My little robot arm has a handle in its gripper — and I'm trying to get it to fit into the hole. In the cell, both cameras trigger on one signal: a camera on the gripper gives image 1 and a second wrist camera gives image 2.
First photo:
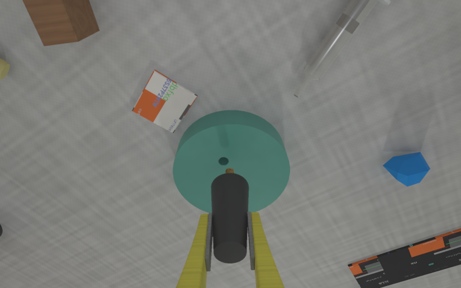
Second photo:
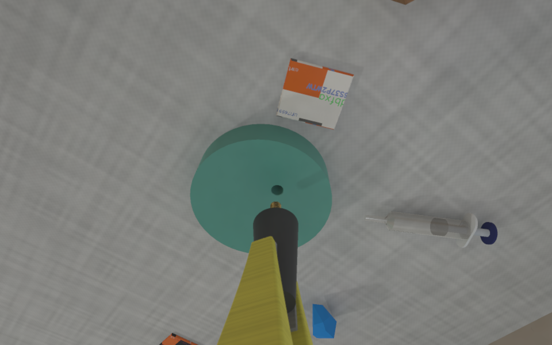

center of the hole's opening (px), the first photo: (223, 161)
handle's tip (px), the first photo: (229, 171)
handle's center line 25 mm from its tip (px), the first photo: (229, 197)
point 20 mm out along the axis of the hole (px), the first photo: (223, 180)
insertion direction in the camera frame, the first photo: [-0.01, -0.54, 0.84]
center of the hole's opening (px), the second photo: (277, 190)
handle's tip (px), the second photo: (275, 205)
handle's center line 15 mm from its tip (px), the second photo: (275, 223)
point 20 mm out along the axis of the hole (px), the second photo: (276, 212)
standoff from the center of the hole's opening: 7.7 mm
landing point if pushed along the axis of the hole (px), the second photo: (276, 197)
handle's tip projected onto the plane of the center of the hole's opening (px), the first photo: (229, 164)
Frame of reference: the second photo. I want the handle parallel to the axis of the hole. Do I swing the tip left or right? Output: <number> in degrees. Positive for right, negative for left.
2
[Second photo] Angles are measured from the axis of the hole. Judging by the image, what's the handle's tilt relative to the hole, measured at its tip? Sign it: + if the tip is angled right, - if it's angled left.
-2°
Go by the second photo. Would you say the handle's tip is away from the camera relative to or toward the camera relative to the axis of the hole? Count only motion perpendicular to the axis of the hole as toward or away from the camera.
away
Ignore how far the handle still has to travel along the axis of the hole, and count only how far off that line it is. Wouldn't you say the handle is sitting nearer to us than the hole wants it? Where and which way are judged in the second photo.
No
